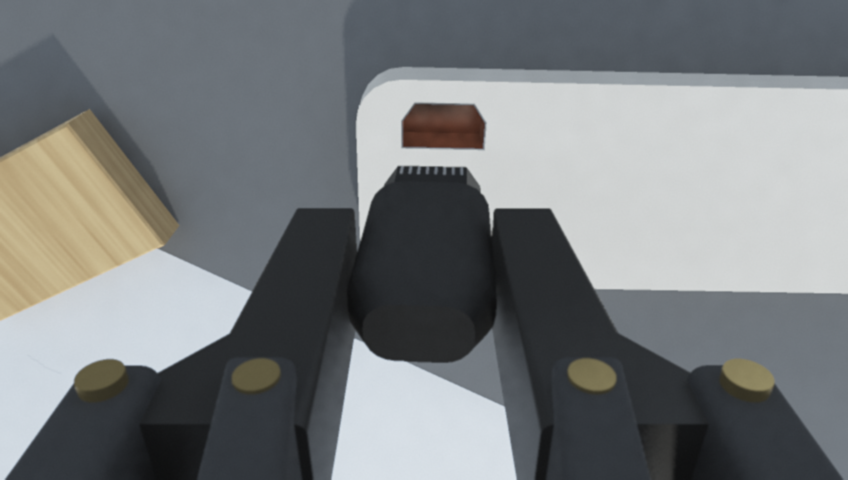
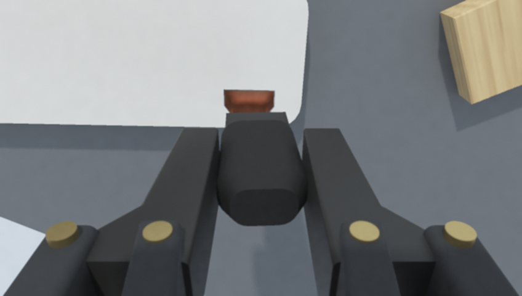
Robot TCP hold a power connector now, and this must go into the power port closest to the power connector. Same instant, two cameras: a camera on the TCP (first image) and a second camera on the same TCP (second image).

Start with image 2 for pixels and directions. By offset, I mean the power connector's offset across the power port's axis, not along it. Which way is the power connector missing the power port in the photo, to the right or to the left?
It's missing it to the right.
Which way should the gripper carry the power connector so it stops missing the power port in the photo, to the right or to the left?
It should carry it to the left.
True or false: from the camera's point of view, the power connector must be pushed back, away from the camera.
True
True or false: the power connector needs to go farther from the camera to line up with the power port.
True
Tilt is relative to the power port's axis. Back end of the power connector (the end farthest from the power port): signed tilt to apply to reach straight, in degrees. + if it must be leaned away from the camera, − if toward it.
2.2°
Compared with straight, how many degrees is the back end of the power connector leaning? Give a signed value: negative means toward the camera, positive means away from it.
-2.2°
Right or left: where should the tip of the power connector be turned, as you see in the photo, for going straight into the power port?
right
